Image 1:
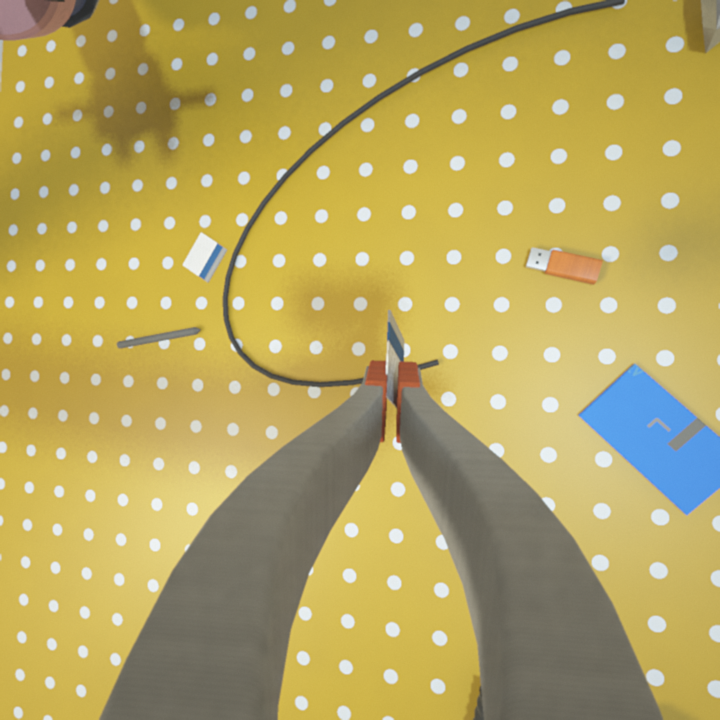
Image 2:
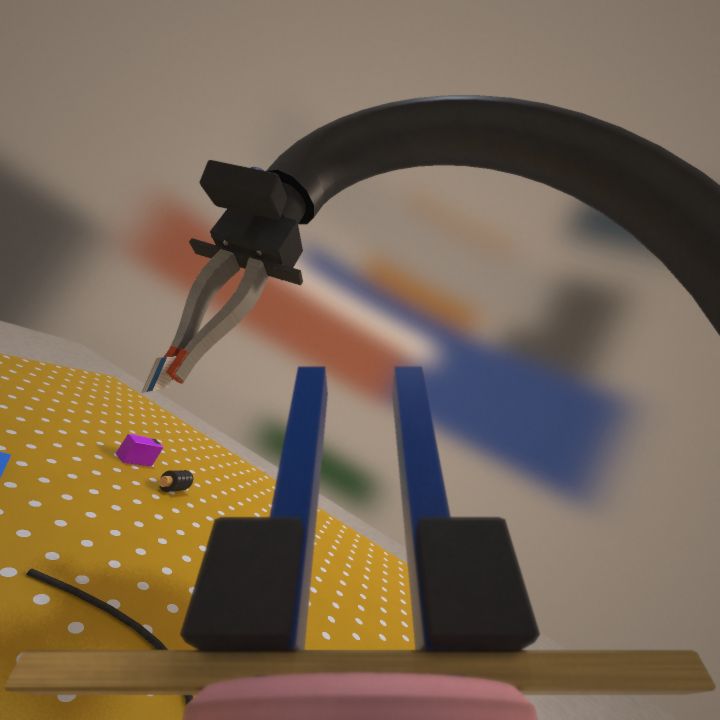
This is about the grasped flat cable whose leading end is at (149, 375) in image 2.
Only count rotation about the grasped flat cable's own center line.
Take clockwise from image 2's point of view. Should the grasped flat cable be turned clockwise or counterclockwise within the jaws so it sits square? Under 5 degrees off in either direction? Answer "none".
Counterclockwise
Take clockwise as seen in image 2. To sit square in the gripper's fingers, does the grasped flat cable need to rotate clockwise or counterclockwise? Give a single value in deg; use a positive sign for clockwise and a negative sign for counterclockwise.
-10.6
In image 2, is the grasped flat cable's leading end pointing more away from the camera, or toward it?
Toward
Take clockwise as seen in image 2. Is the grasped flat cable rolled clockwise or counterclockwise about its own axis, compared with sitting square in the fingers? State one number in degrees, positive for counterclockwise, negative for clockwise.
-10.6
